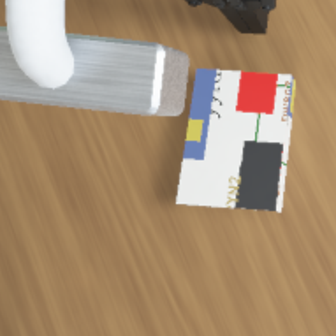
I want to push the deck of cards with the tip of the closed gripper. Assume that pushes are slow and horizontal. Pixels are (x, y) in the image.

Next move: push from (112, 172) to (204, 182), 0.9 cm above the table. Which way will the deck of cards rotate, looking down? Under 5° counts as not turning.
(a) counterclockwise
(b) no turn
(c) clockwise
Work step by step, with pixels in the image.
In the image, it goes mostly right.
The center of mass is at (238, 139).
The push's line passes below the center of mass.
Pushing right, below the center of mass, turns it counterclockwise.
Answer: a
